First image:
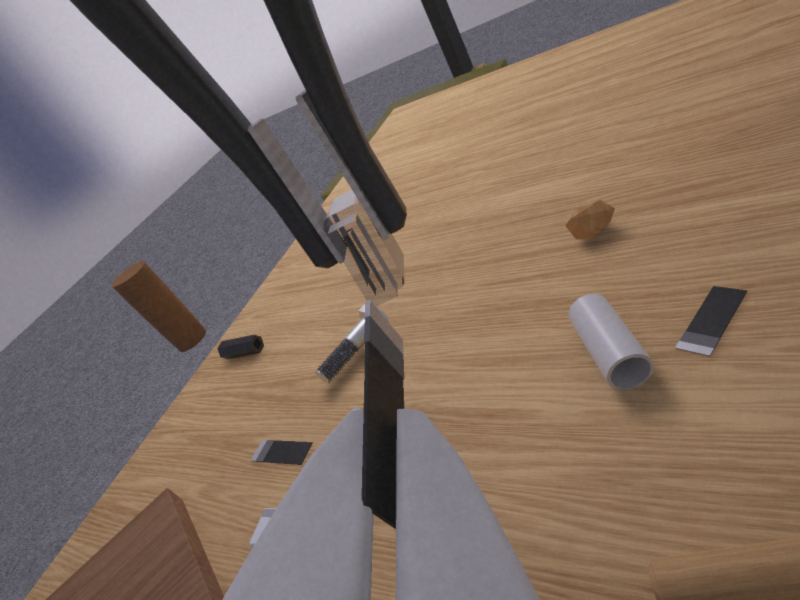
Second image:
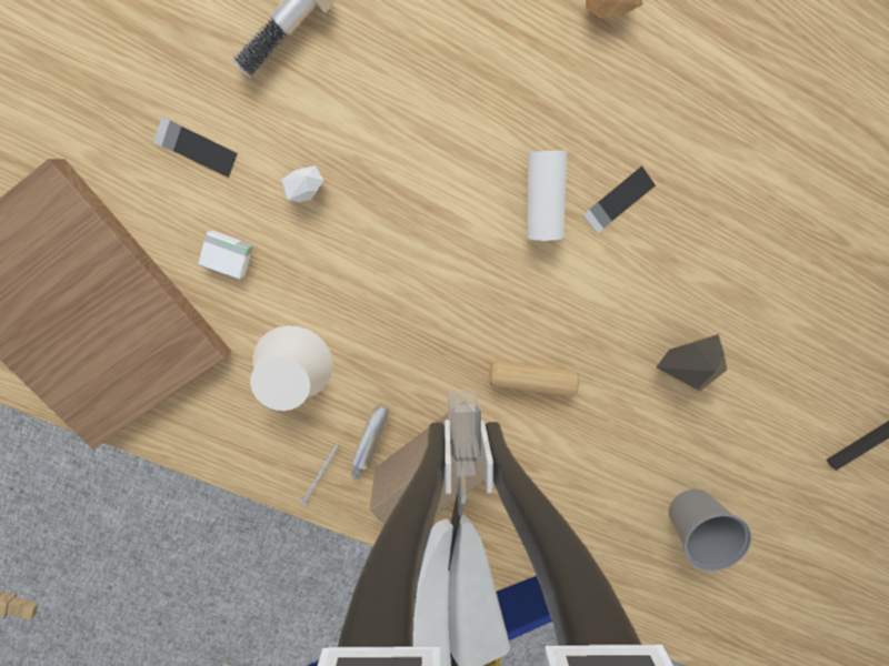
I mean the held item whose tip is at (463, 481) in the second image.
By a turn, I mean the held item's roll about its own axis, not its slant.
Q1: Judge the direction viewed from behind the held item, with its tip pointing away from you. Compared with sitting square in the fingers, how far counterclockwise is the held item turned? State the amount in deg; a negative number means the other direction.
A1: 27
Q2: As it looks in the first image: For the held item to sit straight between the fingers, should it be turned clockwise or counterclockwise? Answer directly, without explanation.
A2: Clockwise
